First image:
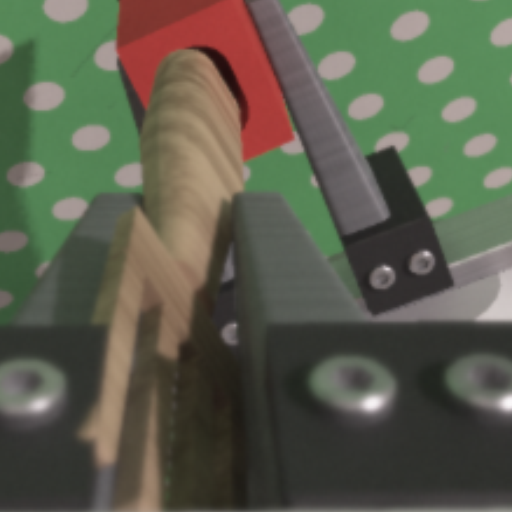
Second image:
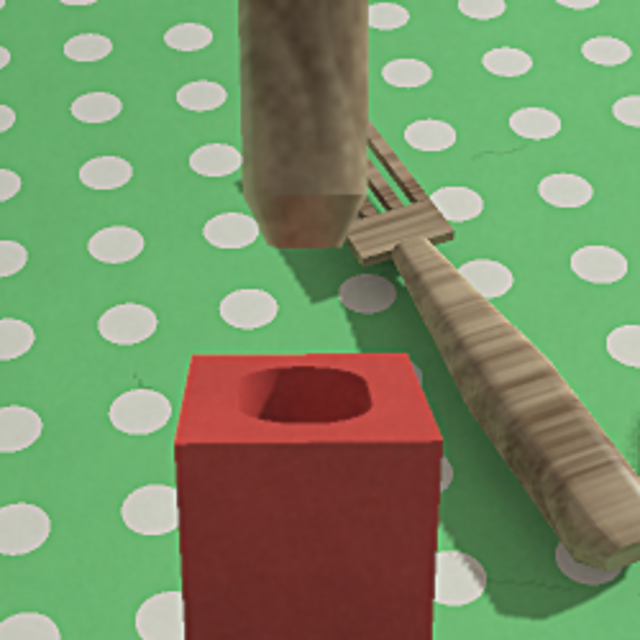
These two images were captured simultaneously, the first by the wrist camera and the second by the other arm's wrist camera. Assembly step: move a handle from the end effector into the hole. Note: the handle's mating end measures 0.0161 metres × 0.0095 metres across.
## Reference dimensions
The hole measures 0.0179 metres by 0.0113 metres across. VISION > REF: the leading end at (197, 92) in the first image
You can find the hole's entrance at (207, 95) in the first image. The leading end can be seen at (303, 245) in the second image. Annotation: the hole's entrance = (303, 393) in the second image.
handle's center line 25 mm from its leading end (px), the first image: (194, 137)
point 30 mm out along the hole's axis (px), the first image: (216, 170)
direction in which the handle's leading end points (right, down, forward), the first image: [0.02, -0.34, 0.94]
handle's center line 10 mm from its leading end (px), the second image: (302, 115)
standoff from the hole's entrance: 0.0112 m
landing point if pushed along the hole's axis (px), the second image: (304, 377)
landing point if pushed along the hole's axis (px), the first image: (195, 68)

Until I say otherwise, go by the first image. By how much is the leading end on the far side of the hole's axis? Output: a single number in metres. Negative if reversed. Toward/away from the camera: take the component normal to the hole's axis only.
-0.0049

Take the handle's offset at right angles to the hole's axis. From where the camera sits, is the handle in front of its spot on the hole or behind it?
in front

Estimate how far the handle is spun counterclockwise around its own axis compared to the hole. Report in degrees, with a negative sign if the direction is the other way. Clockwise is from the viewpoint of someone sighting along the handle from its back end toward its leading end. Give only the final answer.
6

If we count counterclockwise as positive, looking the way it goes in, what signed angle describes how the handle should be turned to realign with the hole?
-6°

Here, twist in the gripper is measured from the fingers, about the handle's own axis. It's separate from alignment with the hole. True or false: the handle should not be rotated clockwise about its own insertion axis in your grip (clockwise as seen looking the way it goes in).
False

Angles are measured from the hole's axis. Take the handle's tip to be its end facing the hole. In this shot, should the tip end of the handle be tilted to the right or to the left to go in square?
It should be tilted to the left.

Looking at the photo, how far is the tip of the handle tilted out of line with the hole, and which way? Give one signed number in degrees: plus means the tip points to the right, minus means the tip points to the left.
2°

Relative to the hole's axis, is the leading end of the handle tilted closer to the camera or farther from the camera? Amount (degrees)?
7° farther

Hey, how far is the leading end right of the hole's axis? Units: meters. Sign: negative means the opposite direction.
-0.0014

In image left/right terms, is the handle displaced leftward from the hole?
Yes

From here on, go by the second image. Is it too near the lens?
No
